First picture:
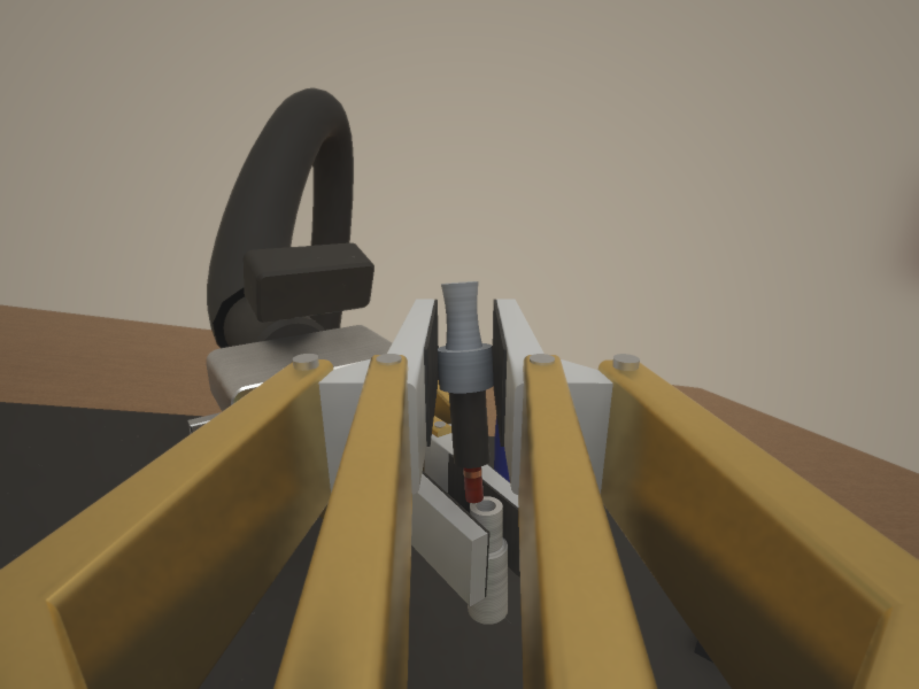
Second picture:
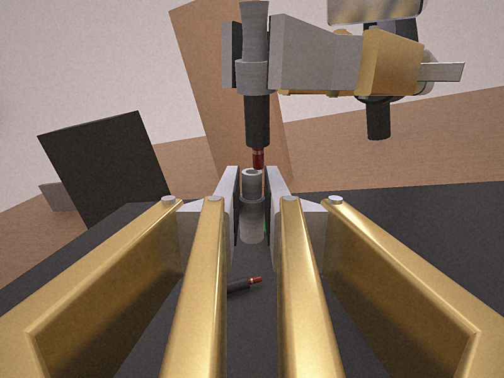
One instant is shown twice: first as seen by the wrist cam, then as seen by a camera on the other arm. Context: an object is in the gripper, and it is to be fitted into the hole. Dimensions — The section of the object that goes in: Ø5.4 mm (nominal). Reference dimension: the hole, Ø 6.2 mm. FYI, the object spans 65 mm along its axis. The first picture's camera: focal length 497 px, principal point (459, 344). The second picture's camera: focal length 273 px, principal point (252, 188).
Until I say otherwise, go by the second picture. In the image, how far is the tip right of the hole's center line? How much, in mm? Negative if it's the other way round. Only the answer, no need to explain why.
3.1

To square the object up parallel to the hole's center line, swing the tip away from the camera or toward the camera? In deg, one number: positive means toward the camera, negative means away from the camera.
7

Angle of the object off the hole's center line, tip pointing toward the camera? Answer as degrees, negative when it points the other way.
-7

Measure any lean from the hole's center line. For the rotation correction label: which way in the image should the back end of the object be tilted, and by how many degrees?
Right, 2°

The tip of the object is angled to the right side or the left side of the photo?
It is angled to the right side.

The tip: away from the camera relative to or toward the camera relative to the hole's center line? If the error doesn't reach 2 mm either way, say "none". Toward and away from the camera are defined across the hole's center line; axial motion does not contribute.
none

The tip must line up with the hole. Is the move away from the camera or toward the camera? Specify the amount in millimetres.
1.5 mm away
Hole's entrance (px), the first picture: (486, 505)
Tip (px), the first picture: (474, 499)
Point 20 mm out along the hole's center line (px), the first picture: (484, 445)
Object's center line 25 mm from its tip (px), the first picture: (469, 419)
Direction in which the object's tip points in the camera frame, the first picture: [0.07, 0.99, 0.15]
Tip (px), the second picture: (258, 167)
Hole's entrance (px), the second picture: (252, 171)
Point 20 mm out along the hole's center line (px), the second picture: (252, 130)
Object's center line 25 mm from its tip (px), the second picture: (257, 115)
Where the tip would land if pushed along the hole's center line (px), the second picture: (258, 172)
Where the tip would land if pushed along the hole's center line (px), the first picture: (474, 507)
